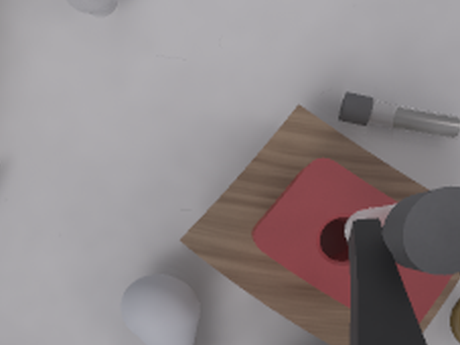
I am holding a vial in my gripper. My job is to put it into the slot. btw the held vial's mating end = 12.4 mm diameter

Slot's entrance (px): [344, 239]
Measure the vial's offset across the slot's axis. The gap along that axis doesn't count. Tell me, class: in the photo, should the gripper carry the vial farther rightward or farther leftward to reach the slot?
It should carry it farther leftward.
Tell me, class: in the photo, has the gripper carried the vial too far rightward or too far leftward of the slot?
It has carried it too far rightward.
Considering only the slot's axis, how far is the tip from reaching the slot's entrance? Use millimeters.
Can't tell exactly when looking along the axis: about 7 to 24 mm. A side view would settle it.
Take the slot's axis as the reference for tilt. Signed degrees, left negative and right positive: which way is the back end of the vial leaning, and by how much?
-3°
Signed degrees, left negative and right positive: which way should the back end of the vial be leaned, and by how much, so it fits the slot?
+3°
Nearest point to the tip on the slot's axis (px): [360, 241]
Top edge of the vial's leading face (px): [365, 211]
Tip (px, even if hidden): [366, 229]
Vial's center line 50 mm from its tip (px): [423, 231]
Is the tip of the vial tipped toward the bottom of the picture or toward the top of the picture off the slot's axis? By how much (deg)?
0°
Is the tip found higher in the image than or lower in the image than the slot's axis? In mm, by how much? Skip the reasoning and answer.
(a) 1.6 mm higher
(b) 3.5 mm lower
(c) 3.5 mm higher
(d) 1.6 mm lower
c
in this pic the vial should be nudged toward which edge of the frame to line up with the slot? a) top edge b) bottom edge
b
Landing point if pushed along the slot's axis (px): [349, 228]
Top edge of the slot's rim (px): [343, 216]
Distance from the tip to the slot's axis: 3.9 mm
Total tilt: 3°
